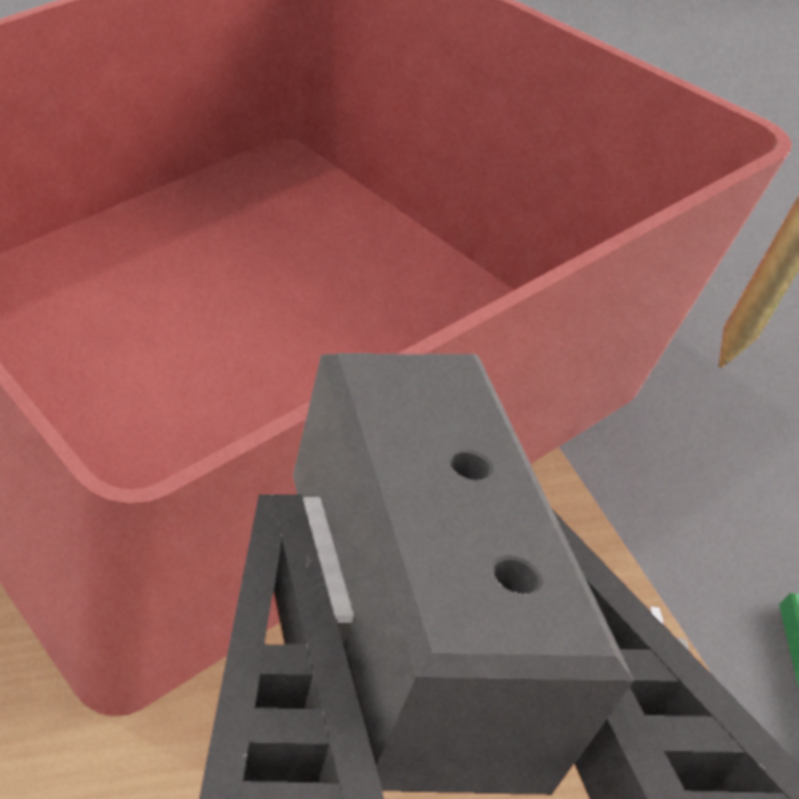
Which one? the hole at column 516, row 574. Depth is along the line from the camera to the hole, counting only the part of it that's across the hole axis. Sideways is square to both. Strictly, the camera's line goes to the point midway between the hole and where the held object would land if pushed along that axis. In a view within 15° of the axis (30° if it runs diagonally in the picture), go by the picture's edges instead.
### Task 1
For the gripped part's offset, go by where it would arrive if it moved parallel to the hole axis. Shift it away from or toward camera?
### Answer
Away

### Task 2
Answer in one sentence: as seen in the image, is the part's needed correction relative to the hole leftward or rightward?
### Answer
Its needed correction is leftward.

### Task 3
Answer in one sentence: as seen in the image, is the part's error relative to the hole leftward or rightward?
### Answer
Its error is rightward.
